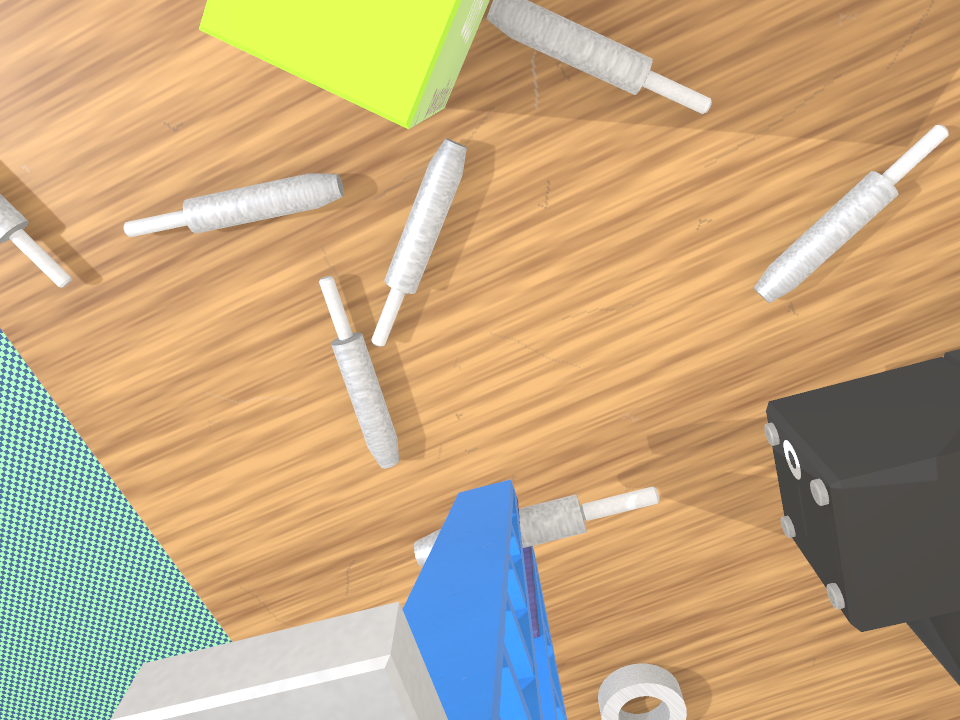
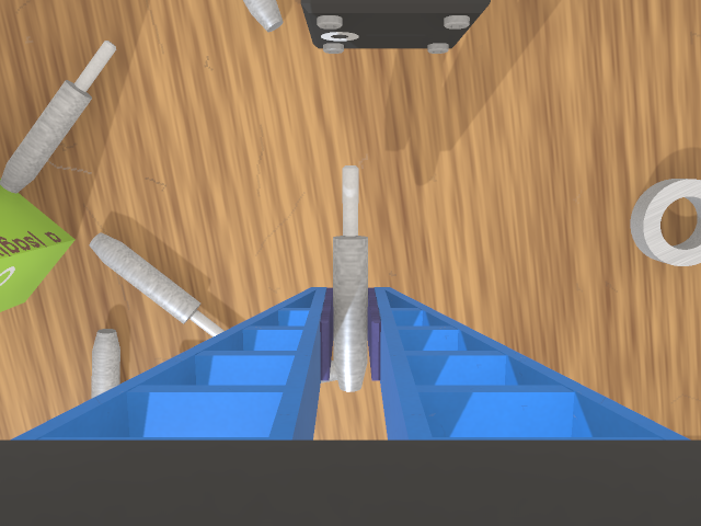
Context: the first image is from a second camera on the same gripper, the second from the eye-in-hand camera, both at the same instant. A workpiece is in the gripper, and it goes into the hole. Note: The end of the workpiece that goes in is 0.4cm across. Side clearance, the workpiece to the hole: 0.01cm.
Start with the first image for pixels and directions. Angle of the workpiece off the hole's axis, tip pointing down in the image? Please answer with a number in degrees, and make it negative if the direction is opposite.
0

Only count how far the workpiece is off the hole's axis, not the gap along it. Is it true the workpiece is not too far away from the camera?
No

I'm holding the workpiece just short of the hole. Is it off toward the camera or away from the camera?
It's off away from the camera.
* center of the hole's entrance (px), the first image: [792, 459]
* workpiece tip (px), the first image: [657, 494]
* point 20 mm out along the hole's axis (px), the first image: [702, 482]
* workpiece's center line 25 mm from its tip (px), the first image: [552, 520]
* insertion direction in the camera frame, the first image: [0.96, -0.27, -0.11]
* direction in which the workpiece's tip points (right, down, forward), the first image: [0.96, -0.27, -0.11]
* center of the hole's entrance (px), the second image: [339, 36]
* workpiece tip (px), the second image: [350, 165]
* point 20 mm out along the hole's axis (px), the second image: [340, 124]
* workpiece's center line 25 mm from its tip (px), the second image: [350, 264]
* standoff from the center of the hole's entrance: 29.8 mm
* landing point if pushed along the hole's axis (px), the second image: [350, 39]
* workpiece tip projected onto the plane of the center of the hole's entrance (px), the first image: [787, 461]
